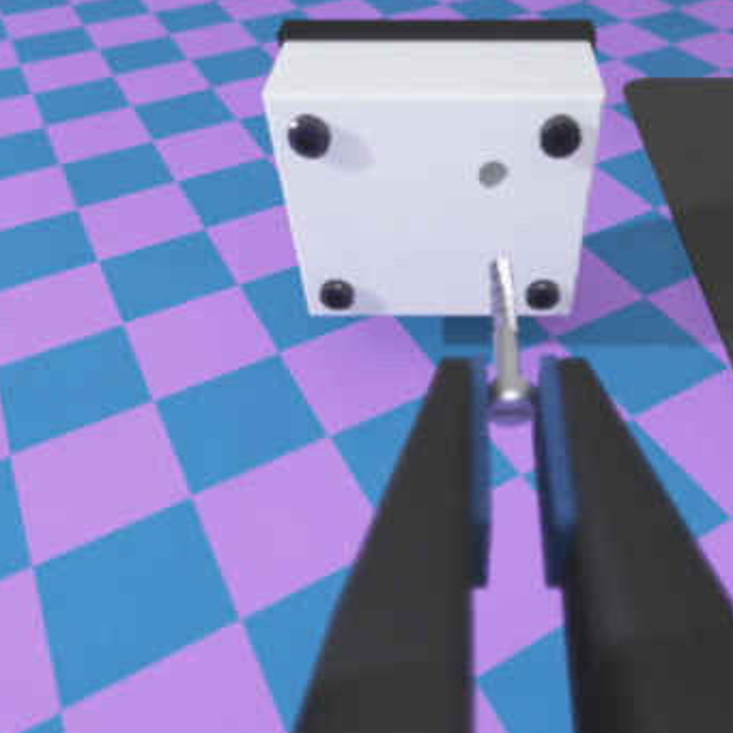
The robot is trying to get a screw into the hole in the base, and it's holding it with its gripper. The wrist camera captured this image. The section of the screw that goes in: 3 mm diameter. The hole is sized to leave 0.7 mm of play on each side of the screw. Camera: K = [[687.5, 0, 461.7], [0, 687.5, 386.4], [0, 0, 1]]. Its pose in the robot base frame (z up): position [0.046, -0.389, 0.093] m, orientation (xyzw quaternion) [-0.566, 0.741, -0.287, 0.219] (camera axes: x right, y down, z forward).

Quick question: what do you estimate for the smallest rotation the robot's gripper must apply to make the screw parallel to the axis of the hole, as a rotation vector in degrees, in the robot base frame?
[0, 1, -1]

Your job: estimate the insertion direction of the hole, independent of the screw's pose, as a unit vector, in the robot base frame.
[0.96, -0.26, 0.00]

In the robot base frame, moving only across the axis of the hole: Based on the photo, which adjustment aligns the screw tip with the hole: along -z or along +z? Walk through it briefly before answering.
Move right ≈ -0.2 mm, along [-0.26, -0.96, 0.09]
Move farther from the camera ≈ -3.3 mm, along [-0.02, -0.08, -1.00]
z: -0.2 × 0.09 + -3.3 × -1.0 = 3.3 mm
So: +z

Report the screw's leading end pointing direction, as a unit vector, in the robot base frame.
[0.97, -0.25, 0.02]

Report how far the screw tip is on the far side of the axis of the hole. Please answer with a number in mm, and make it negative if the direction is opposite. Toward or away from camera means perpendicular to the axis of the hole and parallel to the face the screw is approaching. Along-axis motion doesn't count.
+3.3

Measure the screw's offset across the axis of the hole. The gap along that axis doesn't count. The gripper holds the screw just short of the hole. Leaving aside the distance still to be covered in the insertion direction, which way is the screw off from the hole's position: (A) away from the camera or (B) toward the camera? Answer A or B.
A

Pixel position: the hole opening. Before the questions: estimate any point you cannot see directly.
(493,175)

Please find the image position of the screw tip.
(500,265)

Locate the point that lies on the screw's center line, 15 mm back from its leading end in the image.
(506,346)

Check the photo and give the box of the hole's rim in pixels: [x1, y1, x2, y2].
[478, 161, 508, 188]

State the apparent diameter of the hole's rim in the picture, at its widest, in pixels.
31

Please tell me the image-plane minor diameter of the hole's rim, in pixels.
27

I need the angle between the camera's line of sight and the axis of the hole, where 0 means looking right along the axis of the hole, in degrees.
31

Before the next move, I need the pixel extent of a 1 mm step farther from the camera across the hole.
6.2

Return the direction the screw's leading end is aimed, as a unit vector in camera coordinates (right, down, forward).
[-0.01, -0.75, 0.66]

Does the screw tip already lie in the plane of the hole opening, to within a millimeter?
no

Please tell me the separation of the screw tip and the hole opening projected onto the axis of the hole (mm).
16.8

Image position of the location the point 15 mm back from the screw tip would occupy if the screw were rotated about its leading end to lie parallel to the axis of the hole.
(504,345)

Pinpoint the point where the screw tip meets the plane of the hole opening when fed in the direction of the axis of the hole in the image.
(495,195)
